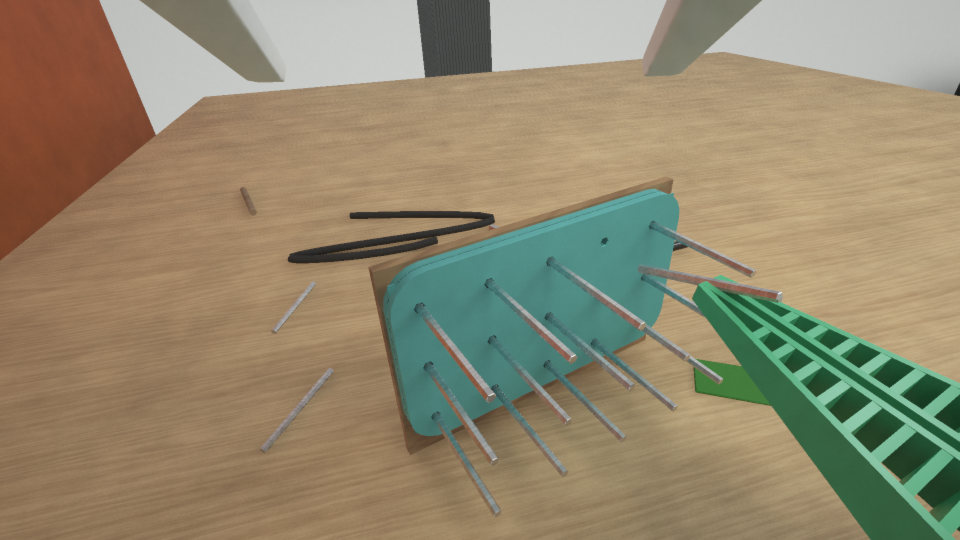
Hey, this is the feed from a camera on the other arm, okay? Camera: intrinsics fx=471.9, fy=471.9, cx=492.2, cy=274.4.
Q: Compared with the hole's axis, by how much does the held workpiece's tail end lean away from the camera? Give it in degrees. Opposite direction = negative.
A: -11
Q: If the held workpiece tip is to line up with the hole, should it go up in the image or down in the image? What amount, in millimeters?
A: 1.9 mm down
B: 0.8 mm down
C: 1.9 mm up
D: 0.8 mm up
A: C
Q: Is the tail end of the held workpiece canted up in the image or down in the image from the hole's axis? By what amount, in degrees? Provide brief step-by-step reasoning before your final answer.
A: Tip at x=639, y=268
50 mm back along its center line: x=766, y=294
If it were straight, that would be at x=759, y=339
The difference has a component of 41.4 px up in the image
At about 3.4 px/mm, that's 41.4 / 3.4 = 12.2 mm
Its tail end leans asin(12.2 / 50) = 14° that way, so its tip points down in the image
Answer: up, 14 degrees
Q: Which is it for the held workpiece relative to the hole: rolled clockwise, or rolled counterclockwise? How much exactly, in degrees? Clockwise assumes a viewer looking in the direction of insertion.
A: Hard to tell from this view: somewhere between 39 degrees clockwise and 8 degrees counterclockwise. I'd look again from closer, or from another side.
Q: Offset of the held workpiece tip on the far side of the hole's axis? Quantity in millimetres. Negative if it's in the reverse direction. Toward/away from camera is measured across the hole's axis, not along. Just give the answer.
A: -3.0
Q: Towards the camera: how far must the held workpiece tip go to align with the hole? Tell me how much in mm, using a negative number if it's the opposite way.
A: -3.0
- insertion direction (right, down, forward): [-0.51, -0.45, 0.74]
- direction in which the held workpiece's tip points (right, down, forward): [-0.48, -0.17, 0.86]
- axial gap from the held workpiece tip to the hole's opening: 24.1 mm
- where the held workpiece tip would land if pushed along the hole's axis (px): x=598, y=243
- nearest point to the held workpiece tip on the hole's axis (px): x=646, y=266
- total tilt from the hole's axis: 18 degrees
